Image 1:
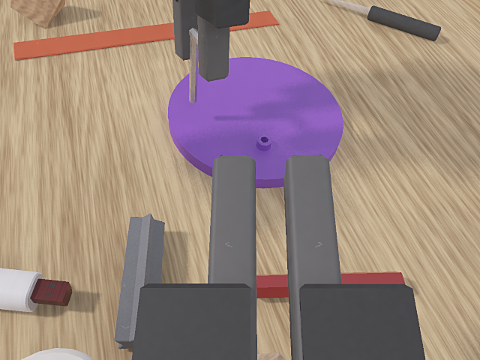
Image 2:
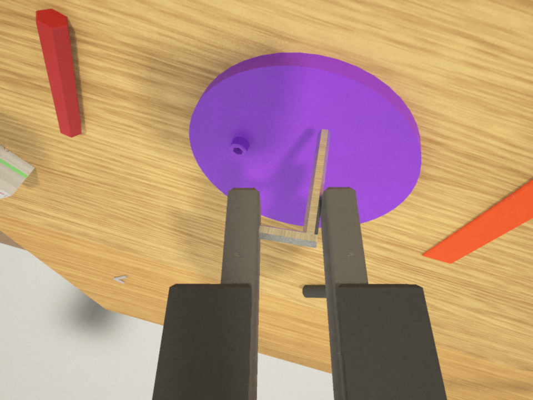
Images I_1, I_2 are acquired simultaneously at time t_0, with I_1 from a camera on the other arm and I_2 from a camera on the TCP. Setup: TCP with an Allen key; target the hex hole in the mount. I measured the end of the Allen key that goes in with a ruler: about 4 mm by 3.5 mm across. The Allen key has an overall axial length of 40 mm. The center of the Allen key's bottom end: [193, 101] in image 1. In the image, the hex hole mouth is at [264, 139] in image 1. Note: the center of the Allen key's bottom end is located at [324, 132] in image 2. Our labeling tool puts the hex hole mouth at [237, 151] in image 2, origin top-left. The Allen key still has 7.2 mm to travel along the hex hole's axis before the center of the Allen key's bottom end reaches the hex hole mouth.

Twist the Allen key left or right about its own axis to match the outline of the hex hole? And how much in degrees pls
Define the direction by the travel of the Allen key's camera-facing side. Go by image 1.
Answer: Unclear from this view: somewhere between 3.0 deg left and 27.0 deg right. A closer look or another angle would help.
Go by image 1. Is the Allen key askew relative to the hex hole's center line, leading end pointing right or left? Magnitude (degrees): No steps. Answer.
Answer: left, 1.0 deg
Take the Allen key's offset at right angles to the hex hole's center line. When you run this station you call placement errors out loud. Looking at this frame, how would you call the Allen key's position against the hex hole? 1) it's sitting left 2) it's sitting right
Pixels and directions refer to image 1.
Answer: 1
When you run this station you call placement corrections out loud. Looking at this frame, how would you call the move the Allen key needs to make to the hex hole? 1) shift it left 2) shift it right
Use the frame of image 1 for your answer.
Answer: 2
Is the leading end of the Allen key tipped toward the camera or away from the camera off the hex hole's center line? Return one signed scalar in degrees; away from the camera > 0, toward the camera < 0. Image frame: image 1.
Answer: -3.6
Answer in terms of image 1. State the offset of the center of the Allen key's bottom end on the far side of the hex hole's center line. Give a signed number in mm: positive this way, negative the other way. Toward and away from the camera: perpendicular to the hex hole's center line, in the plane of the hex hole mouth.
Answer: 15.8
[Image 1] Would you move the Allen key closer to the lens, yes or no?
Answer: Yes
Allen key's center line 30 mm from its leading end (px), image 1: [194, 49]
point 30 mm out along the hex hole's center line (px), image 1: [272, 93]
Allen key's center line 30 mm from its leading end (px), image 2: [312, 214]
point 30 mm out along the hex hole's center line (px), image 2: [213, 212]
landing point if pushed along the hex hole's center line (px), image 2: [327, 117]
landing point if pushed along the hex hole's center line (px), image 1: [193, 111]
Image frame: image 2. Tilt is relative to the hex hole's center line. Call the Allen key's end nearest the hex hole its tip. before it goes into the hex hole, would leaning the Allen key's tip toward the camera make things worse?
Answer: yes
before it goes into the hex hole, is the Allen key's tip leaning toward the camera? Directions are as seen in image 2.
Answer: yes
